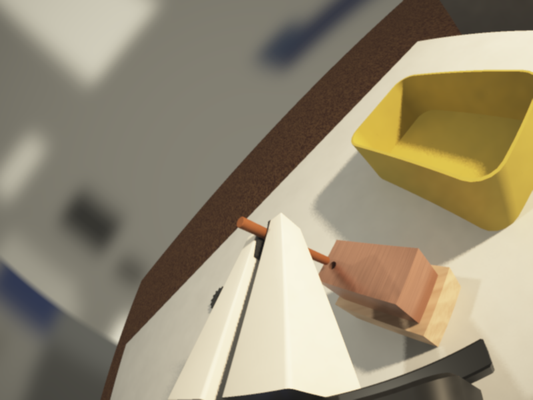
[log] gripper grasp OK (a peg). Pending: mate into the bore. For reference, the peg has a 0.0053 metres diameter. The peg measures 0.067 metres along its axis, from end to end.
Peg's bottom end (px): (326, 260)
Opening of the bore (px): (332, 265)
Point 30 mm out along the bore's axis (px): (299, 239)
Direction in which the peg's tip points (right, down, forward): [0.72, 0.41, 0.57]
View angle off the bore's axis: 49.7°
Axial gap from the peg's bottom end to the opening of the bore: 3.5 mm
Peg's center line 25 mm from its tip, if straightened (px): (298, 239)
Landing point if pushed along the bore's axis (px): (329, 263)
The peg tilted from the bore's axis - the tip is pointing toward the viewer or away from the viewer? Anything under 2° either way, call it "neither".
Away
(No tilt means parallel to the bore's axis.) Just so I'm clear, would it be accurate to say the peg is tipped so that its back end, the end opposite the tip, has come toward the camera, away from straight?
Yes
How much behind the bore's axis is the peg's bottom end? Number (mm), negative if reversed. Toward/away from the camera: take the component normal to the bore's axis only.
3.1
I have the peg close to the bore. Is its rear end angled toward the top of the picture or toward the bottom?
Bottom
